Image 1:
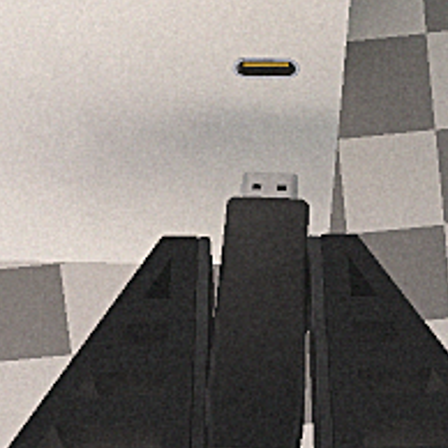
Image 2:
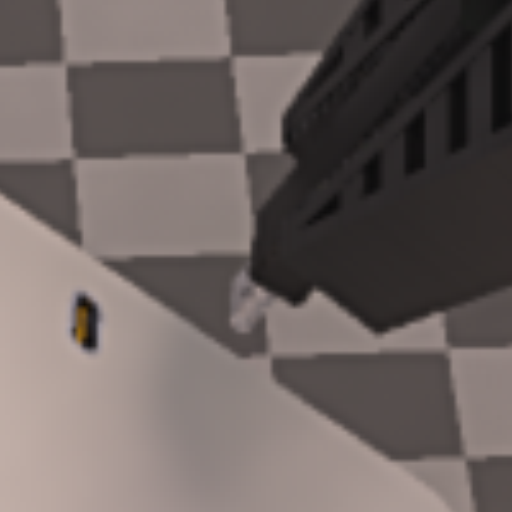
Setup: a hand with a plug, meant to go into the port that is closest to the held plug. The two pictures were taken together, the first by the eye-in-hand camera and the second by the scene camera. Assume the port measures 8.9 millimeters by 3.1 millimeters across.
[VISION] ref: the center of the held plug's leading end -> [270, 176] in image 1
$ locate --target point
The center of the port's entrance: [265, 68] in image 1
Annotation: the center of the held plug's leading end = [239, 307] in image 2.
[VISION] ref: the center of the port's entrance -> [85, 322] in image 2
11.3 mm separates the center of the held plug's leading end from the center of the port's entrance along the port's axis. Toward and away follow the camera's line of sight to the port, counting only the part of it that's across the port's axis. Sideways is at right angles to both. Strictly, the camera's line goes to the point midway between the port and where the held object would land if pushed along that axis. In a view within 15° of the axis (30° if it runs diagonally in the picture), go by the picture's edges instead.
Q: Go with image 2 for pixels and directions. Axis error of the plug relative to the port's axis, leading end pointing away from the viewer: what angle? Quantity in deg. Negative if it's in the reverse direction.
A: 4
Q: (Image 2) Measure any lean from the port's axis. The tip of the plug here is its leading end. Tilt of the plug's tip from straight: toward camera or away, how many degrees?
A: Away, 4°
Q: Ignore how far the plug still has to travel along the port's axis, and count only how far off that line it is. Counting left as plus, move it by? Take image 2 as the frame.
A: 10.4 mm
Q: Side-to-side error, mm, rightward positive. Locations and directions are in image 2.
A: 10.4 mm
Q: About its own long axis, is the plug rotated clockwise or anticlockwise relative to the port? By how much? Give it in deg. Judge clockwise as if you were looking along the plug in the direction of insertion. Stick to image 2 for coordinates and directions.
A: anticlockwise, 1°
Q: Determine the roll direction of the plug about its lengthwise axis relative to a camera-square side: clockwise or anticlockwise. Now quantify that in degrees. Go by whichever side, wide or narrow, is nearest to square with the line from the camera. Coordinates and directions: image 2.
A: Unclear from this view: somewhere between 2° anticlockwise and 33° anticlockwise. A closer look or another angle would help.
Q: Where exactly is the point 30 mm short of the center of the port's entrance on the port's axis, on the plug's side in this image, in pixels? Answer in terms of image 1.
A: [263, 236]
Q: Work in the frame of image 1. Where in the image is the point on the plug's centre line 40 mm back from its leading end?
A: [254, 426]
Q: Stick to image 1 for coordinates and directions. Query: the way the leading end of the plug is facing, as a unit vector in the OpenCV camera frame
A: [0.06, -0.60, 0.80]
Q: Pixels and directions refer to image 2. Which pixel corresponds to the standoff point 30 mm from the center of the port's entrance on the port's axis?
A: [265, 133]
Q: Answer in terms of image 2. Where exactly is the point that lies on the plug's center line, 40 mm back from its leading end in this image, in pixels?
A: [458, 40]
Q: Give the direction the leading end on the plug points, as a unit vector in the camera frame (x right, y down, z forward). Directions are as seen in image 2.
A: [-0.51, 0.51, 0.69]
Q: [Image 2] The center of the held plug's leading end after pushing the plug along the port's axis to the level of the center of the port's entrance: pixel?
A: [172, 376]
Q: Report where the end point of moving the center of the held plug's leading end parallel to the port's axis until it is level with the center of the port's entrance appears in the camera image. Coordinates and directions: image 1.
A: [270, 120]
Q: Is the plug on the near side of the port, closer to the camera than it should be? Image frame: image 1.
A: No
